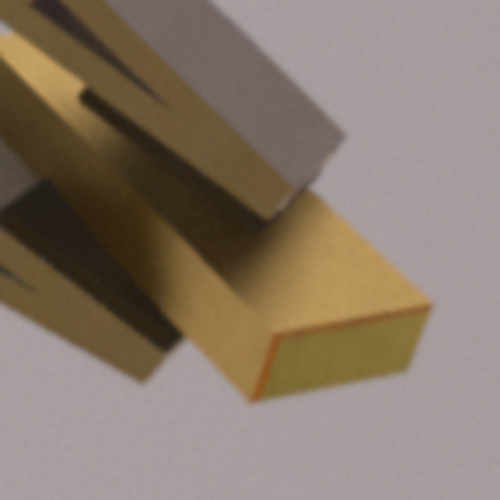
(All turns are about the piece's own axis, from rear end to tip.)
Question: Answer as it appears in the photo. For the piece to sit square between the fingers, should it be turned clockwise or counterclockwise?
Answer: clockwise
